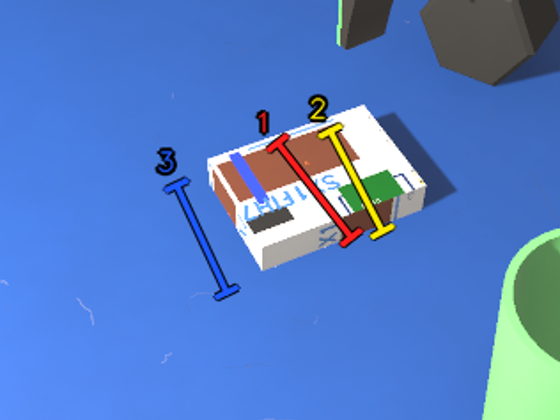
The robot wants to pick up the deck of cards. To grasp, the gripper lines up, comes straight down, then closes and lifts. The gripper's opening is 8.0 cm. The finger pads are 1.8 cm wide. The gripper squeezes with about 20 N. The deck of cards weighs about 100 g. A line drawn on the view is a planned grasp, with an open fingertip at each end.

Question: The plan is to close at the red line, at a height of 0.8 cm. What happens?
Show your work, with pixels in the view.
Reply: Open fingertips: (277, 142) and (351, 237)
Way in: clear.
The fingers overlap it by 1.2 cm from their tips.
Width at the pads: 6.9 cm
Once gripped, the pads press on it head-on.
Weight: about 100 g
Center of mass: (315, 184), 0.1 cm horizontally from the middle of where it's gripped
The pads can hold that.
Answer: It's held firmly, and lifts cleanly.
